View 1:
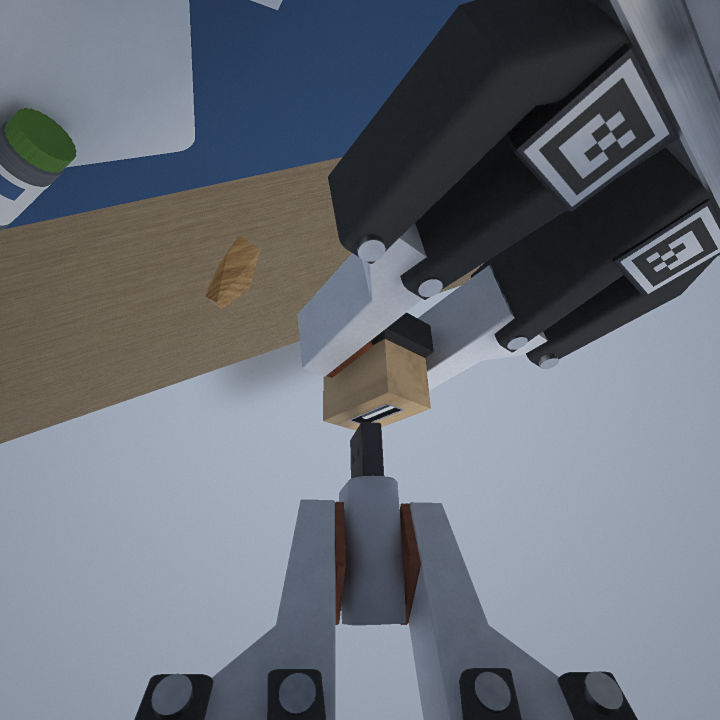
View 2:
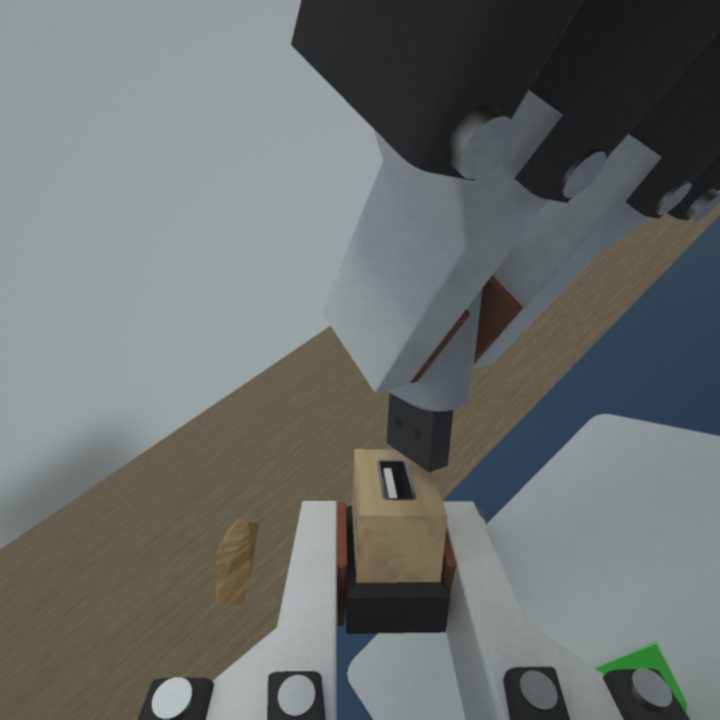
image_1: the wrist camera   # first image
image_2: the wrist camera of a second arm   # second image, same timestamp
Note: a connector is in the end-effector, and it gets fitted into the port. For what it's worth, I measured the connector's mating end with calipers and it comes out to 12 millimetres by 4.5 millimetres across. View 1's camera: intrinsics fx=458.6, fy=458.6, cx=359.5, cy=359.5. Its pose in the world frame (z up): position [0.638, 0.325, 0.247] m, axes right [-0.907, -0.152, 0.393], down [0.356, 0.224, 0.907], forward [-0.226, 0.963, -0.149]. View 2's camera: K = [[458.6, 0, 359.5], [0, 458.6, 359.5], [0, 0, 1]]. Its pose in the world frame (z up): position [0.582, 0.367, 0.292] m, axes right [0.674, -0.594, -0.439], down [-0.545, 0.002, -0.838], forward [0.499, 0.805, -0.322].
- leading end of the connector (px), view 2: [415, 454]
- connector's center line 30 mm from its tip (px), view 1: [370, 579]
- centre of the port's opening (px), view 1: [375, 415]
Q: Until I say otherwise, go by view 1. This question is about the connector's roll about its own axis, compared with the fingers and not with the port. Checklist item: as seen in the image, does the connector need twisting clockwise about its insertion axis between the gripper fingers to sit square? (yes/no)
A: No
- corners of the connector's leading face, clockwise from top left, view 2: [385, 443], [404, 438], [448, 466], [428, 473]
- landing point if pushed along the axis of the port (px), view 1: [364, 411]
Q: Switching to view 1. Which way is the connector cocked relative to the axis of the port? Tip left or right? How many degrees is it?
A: left, 0.3°
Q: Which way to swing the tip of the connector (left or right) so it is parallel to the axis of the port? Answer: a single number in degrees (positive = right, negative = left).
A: 0.3
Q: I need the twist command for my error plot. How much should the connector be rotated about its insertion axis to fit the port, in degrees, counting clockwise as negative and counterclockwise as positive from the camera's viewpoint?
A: -30.5°
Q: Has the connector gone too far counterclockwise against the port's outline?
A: Yes
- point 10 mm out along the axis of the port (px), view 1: [377, 457]
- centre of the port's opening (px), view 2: [395, 478]
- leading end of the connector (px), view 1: [365, 431]
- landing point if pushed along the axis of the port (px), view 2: [413, 477]
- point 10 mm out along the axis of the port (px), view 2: [398, 428]
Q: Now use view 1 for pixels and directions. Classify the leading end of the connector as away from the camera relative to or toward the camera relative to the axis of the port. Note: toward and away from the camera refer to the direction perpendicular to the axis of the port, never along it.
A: toward
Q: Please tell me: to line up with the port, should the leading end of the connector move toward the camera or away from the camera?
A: away
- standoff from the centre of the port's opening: 4.7 mm
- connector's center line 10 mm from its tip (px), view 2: [419, 402]
